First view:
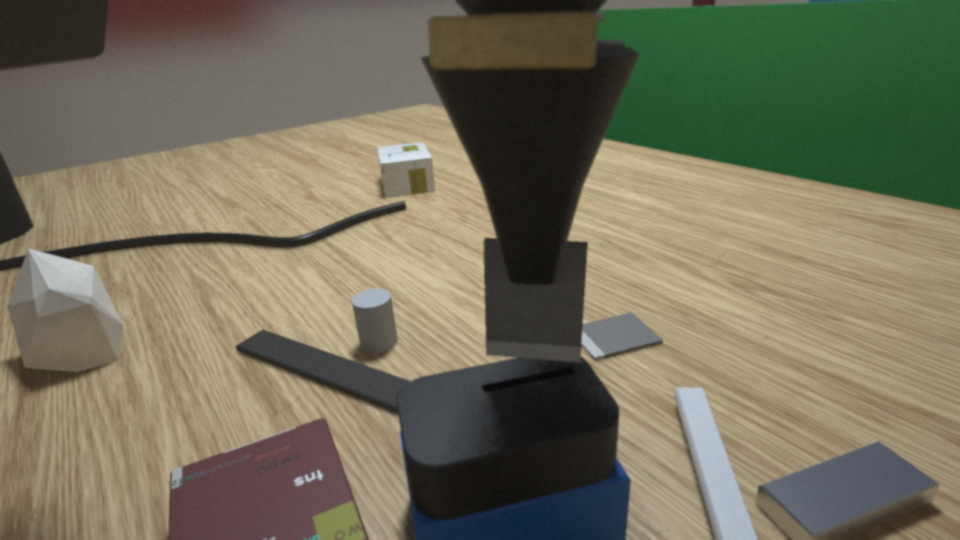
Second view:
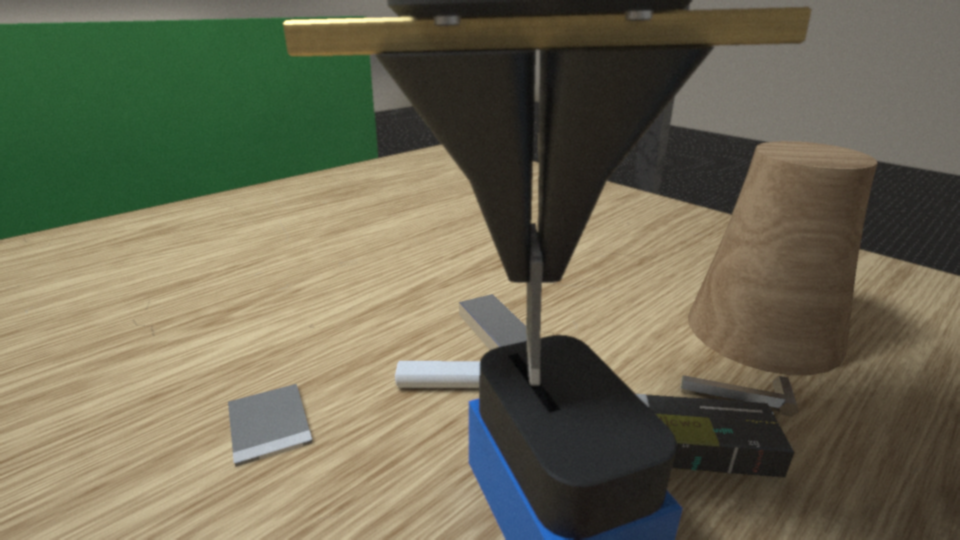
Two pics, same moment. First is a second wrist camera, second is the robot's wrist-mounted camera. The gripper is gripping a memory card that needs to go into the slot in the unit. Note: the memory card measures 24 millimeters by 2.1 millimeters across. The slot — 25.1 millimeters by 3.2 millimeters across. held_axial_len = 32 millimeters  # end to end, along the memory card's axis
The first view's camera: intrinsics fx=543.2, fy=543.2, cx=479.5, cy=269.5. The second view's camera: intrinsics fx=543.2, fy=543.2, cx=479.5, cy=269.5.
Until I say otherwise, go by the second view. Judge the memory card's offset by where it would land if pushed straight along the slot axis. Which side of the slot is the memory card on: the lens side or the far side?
the far side
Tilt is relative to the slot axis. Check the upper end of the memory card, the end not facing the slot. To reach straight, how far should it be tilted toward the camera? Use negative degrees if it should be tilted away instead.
2°
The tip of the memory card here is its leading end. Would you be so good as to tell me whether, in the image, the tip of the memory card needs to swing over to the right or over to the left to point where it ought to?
It needs to swing 2° over to the left.
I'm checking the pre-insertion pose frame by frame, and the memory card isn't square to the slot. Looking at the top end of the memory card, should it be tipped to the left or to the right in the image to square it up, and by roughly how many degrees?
To the right, about 2°
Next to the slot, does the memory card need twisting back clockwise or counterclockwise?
counterclockwise
